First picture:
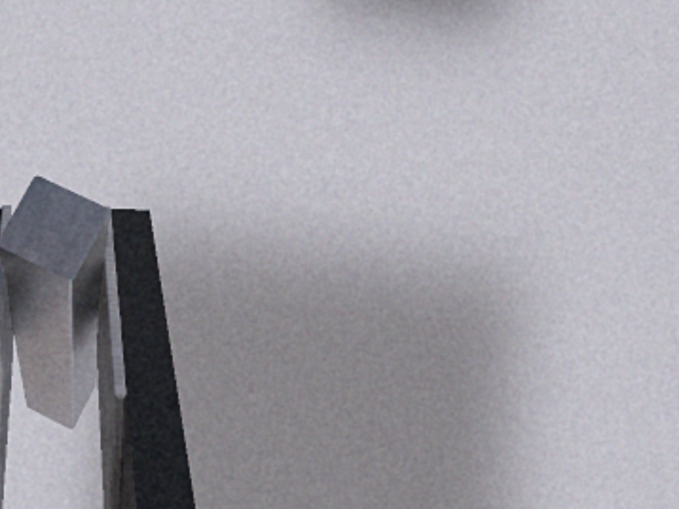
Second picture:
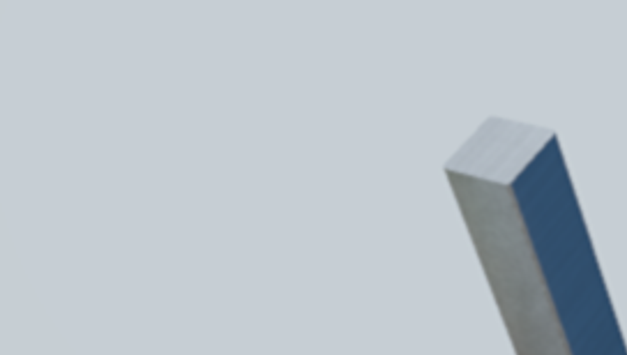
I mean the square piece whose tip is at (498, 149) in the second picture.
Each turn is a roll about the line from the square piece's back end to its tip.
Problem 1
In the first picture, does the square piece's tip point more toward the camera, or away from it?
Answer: away

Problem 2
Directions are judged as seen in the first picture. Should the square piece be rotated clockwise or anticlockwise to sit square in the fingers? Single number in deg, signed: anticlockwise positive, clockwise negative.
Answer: 26.5

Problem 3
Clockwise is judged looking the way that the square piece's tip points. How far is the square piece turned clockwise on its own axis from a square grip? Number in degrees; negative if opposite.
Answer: 26.5
